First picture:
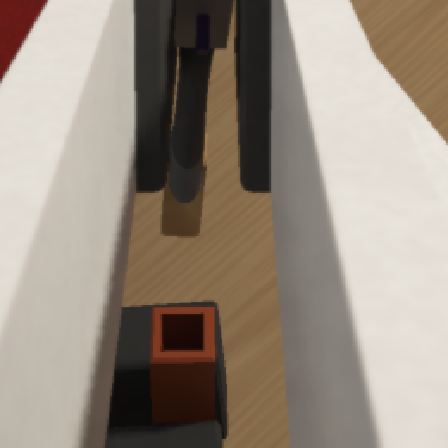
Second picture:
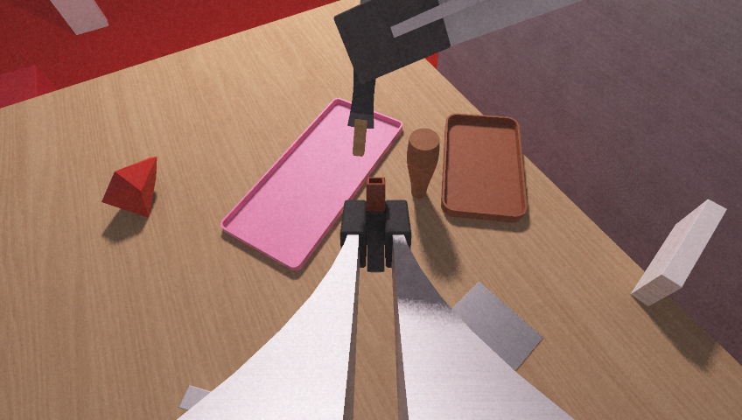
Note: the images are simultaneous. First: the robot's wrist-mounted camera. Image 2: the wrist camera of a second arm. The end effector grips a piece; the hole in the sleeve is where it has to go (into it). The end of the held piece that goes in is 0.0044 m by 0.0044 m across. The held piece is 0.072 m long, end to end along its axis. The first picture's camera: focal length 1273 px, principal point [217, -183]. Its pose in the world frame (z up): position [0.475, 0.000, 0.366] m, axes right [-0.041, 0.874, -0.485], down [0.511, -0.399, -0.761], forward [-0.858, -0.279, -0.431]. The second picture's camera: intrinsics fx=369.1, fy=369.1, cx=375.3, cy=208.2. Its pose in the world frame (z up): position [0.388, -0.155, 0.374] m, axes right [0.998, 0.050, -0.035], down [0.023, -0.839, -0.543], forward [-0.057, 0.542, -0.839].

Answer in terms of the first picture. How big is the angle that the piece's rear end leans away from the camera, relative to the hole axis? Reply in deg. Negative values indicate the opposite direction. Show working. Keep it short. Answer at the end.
Tip at [179, 224]
30 mm back along its center line: [197, 44]
If it were straight, that would be at [175, 23]
The difference has a component of 19.6 px closer to the camera
At about 6.47 px/mm, that's 19.6 / 6.47 = 3.0 mm
Its rear end leans asin(3.0 / 30) = 6° that way, so its tip points farther from the camera
So: -6

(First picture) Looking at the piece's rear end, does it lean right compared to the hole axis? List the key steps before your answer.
Tip at [179, 224]
30 mm back along its center line: [197, 44]
If it were straight, that would be at [175, 23]
The difference has a component of 21.0 px right
At about 9.77 px/mm, that's 21.0 / 9.77 = 2.1 mm
Its rear end leans asin(2.1 / 30) = 4° that way, so its tip points left
So: yes

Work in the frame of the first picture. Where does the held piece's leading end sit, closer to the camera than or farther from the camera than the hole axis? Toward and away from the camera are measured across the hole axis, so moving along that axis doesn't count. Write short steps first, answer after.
The first picture: tip at [179, 224], hole at [182, 331]
The second picture: tip at [358, 155], hole at [375, 180]
Let g be the gap along the axis, d the offset away from the first picture's camera, and s the offset to the right in the first picture
s ≈ 0.0 mm
In the first picture it looks 11.5 mm out along the axis: 0.6 g + 0.8 d = 11.5
In the second picture it looks 9.5 mm out along the axis: 0.92 g - 0.01 d + 0.4 s = 9.5
Solving: g = 10.4 mm, d = 6.6 mm
So: farther
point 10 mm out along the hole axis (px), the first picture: [181, 273]
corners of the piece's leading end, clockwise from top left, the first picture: [166, 211], [194, 213], [193, 237], [165, 235]
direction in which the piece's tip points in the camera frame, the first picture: [-0.08, 0.80, 0.60]
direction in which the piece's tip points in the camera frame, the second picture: [-0.10, 0.91, 0.40]
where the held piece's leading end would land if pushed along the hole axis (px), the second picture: [359, 180]
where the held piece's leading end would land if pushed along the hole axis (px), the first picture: [181, 284]

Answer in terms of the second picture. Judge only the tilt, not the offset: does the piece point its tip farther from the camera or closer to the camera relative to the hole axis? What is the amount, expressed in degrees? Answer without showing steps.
4° closer

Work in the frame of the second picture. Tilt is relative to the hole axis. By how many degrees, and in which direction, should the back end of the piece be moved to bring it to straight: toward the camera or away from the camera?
4°, toward the camera

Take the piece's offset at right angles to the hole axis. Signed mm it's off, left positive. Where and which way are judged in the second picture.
6.5 mm

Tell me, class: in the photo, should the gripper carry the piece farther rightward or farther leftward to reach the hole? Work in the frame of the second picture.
It should carry it farther rightward.
